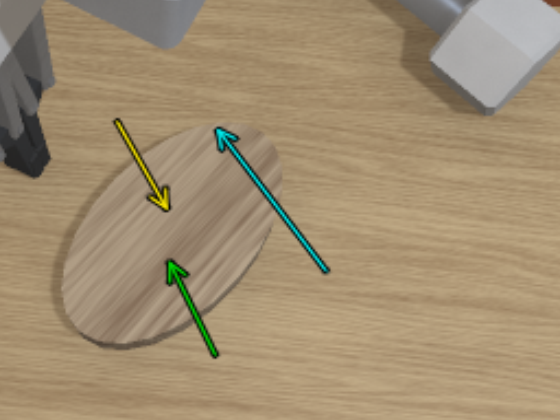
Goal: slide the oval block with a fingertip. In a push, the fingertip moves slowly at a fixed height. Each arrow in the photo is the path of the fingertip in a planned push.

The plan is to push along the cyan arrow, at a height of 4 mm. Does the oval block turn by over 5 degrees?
Yes
